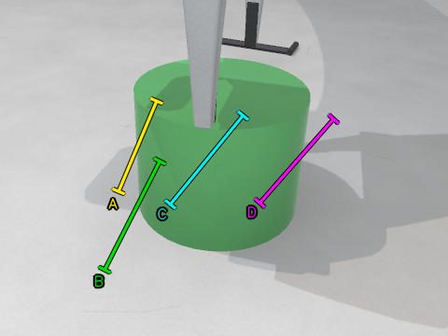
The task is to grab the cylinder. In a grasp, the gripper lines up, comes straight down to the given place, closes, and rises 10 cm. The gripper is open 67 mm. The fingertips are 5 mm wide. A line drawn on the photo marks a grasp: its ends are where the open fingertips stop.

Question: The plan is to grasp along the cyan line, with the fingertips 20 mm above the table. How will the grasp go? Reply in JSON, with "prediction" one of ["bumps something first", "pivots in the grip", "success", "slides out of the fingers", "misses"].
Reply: {"prediction": "success"}
